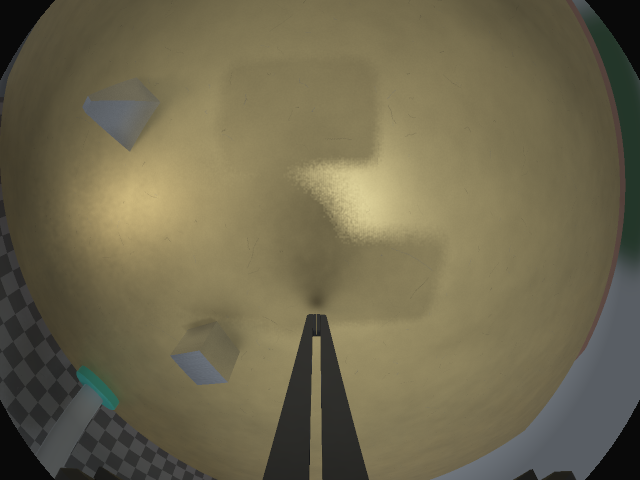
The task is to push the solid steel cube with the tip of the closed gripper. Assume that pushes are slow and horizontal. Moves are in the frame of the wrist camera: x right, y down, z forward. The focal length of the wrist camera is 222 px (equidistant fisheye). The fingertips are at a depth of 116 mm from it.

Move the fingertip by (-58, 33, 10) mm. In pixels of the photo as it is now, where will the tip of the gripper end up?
(229, 353)

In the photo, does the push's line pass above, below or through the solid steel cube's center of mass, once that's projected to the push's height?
Below it

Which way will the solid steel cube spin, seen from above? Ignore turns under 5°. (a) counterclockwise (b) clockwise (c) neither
b

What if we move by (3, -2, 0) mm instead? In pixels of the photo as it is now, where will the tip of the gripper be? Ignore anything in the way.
(322, 313)

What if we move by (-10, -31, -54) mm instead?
(277, 277)

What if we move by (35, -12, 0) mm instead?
(381, 293)
